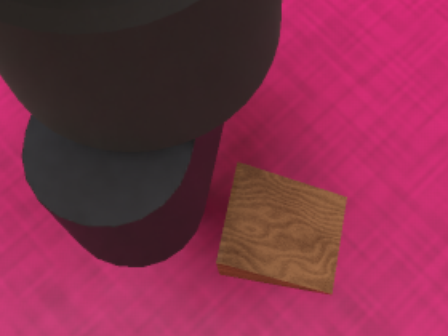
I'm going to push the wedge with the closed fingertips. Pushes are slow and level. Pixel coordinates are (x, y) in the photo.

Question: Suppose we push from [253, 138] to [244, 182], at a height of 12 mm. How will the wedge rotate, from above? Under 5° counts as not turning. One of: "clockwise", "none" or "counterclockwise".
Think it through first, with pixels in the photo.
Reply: In the photo, it goes mostly down.
The center of mass is at [269, 228].
The push's line passes left of the center of mass.
Pushing down, left of the center of mass, turns it counterclockwise.
Answer: counterclockwise
